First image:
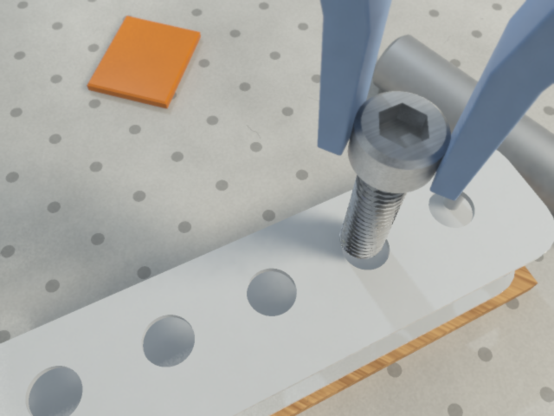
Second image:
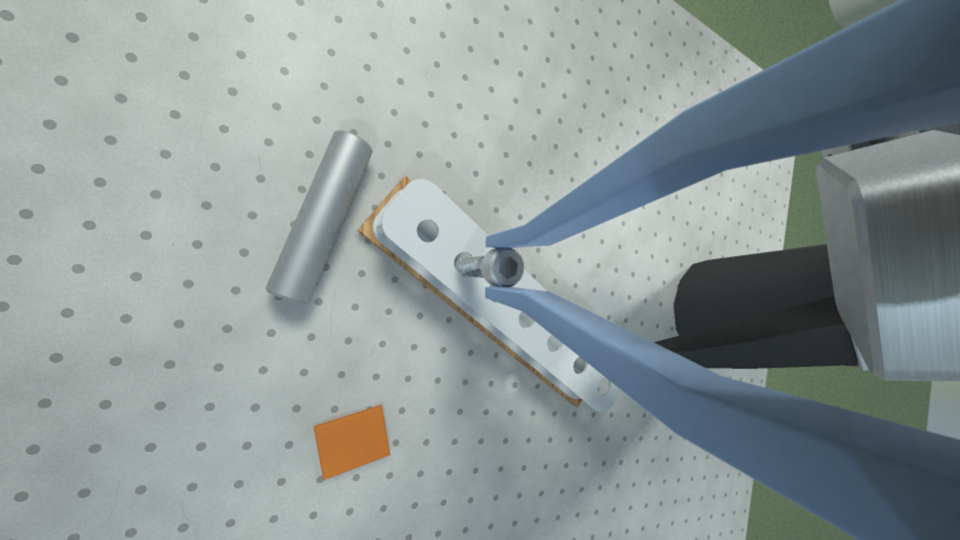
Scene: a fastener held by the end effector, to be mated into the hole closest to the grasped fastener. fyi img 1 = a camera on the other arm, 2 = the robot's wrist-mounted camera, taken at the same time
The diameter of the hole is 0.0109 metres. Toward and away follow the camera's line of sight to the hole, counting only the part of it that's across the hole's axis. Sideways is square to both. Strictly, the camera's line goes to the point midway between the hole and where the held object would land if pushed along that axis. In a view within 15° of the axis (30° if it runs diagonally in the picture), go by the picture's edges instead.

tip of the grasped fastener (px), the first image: (361, 239)
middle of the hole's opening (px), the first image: (365, 247)
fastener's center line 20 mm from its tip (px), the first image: (377, 194)
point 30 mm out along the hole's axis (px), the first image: (393, 177)
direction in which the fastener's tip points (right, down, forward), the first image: [-0.03, 0.48, 0.88]
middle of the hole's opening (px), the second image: (464, 262)
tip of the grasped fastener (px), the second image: (465, 266)
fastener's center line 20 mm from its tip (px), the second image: (483, 266)
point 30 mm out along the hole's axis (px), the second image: (492, 263)
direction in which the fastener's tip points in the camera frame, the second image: [-0.43, -0.02, 0.90]
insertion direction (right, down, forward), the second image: [-0.43, -0.02, 0.90]
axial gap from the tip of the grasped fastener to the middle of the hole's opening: 0.2 cm
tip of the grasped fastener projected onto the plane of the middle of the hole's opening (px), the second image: (463, 266)
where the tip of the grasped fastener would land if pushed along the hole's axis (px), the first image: (359, 243)
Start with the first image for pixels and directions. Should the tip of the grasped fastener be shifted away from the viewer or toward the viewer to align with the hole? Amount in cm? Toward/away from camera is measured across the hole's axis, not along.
0.0 cm
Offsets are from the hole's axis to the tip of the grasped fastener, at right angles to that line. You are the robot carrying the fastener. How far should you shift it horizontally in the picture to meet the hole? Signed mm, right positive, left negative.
+2 mm
